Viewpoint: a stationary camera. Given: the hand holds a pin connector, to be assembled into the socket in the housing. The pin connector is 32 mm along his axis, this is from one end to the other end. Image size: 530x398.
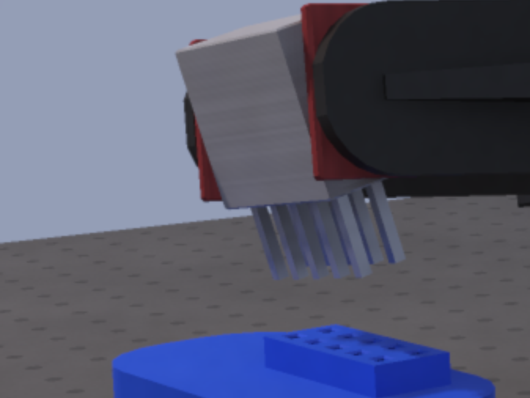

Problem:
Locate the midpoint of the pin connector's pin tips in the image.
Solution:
(338, 269)
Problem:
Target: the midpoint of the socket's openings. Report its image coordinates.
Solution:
(354, 344)
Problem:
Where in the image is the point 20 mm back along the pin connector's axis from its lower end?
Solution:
(289, 117)
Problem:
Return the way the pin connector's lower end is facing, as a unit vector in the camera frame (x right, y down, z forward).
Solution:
[0.30, 0.95, 0.12]
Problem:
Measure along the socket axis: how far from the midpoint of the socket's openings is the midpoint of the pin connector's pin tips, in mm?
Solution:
9.7 mm
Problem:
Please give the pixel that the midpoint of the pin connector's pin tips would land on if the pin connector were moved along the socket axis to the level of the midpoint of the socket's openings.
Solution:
(341, 346)
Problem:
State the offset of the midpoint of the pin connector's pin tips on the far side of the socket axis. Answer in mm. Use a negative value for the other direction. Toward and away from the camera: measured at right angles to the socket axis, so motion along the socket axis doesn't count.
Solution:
-1.1
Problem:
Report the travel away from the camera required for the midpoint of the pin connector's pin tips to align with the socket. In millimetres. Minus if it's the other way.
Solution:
1.1
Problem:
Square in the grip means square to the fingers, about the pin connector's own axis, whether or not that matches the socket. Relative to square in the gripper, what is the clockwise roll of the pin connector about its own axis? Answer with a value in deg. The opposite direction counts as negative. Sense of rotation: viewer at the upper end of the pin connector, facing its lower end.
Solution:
0
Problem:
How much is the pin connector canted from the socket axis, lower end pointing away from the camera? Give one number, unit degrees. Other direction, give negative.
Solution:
0
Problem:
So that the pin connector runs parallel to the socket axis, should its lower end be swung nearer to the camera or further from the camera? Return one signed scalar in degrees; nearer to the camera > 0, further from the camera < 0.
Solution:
0
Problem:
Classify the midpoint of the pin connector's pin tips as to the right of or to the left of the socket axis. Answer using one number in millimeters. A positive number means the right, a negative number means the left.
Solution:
-1.5
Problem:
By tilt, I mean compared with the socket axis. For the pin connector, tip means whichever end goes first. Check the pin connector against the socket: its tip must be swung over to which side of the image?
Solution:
Left
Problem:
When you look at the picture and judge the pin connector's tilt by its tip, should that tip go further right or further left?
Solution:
The tip should go further left.
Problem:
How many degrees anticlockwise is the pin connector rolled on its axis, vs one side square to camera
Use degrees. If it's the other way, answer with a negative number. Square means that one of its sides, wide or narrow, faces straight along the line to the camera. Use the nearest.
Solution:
29
